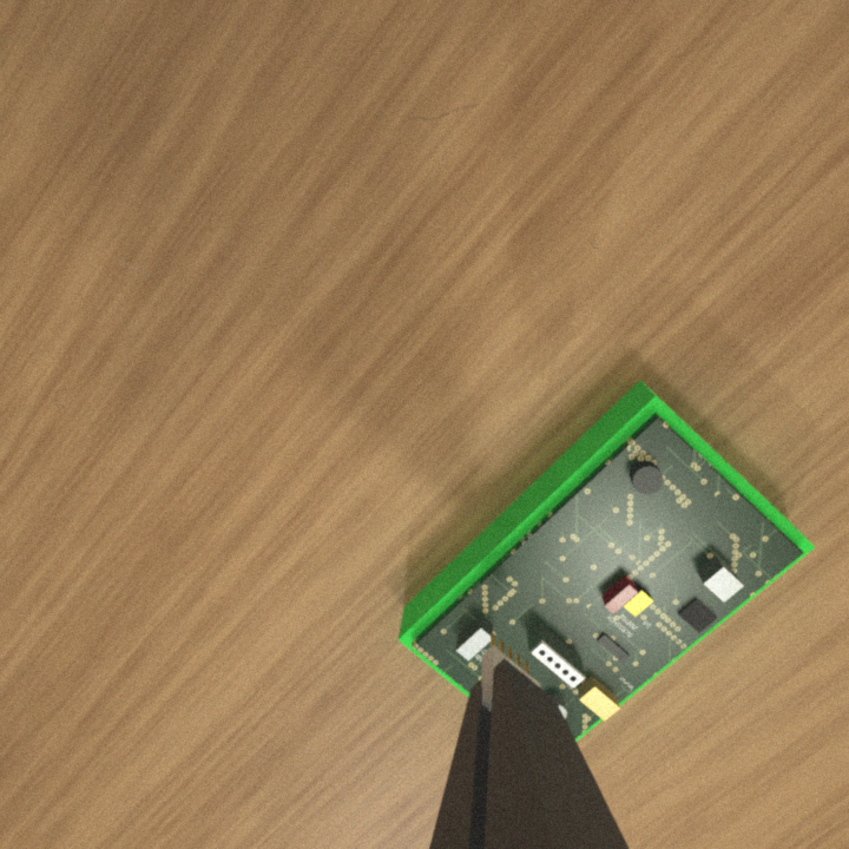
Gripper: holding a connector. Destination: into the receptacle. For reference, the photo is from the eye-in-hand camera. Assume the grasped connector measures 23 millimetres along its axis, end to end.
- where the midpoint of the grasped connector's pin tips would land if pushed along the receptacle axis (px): (507, 627)
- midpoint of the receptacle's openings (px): (557, 665)
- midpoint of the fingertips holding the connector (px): (512, 689)
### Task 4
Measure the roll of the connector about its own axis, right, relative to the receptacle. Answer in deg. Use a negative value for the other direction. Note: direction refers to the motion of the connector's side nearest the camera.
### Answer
-0.5
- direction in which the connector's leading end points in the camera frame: [0.06, -0.29, 0.95]
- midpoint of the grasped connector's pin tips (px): (509, 648)
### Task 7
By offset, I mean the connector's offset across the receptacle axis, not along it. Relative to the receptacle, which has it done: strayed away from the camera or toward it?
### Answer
toward
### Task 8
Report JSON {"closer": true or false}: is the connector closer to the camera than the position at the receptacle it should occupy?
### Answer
{"closer": true}
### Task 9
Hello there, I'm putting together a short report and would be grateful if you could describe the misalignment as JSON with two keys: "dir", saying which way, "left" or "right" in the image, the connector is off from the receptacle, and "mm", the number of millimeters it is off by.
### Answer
{"dir": "left", "mm": 10.4}
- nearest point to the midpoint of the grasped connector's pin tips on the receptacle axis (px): (562, 689)
